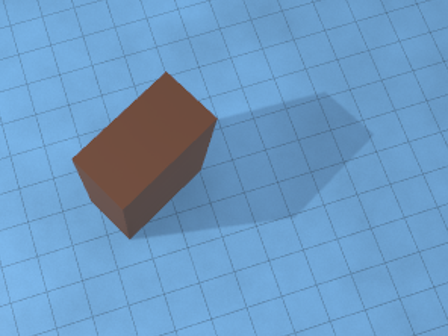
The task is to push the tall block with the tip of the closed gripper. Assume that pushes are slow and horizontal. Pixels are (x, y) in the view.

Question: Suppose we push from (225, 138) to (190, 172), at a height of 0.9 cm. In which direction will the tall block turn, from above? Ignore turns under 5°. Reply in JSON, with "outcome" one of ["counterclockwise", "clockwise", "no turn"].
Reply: {"outcome": "clockwise"}
